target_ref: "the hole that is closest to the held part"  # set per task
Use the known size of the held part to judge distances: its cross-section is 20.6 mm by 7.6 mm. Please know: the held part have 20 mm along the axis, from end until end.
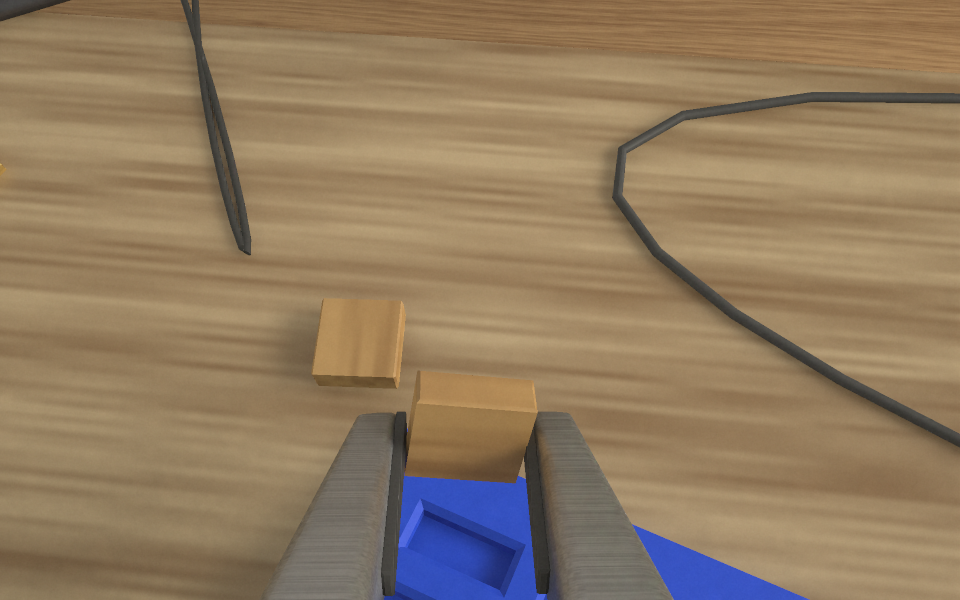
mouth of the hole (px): (460, 546)
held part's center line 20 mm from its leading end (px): (476, 391)
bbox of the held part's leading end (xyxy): [406, 447, 512, 482]
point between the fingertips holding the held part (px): (464, 421)
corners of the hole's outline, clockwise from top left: (423, 506), (516, 548), (500, 588), (404, 544)
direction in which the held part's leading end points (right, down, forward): [-0.16, 0.76, 0.63]
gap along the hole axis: 30.8 mm
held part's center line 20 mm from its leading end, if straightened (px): (463, 413)
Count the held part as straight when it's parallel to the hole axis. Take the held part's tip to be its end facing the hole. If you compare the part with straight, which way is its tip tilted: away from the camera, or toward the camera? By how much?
Toward the camera, 13.9 degrees
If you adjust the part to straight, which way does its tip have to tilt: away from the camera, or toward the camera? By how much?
Away from the camera, 13.9 degrees
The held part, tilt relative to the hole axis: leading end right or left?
left
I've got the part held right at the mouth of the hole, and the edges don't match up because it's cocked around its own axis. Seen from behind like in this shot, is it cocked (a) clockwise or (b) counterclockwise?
b
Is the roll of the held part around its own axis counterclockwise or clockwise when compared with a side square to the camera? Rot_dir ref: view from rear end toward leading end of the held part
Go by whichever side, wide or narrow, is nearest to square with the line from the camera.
counterclockwise
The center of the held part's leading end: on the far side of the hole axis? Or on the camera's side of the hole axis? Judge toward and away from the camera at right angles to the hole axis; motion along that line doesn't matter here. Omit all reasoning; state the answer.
far side
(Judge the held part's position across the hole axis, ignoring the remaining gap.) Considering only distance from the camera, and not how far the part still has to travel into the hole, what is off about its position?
It is too far from the camera
